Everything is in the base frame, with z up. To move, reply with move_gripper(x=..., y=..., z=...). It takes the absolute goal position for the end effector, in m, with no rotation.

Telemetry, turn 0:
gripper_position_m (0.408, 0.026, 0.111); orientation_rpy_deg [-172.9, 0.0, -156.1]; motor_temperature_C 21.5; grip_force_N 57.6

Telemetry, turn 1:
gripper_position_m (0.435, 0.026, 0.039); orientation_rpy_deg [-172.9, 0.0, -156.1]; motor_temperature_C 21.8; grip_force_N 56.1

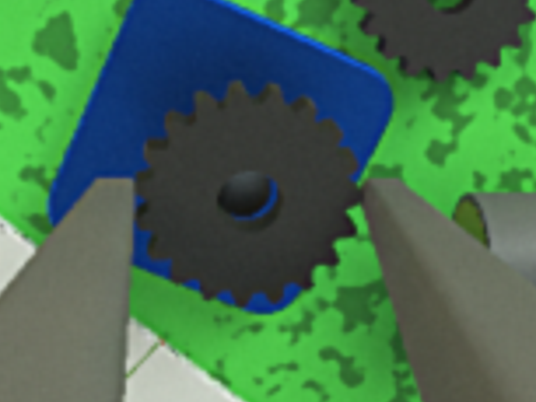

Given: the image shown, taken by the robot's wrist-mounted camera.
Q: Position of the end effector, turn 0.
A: (0.408, 0.026, 0.111)
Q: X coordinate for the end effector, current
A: 0.435
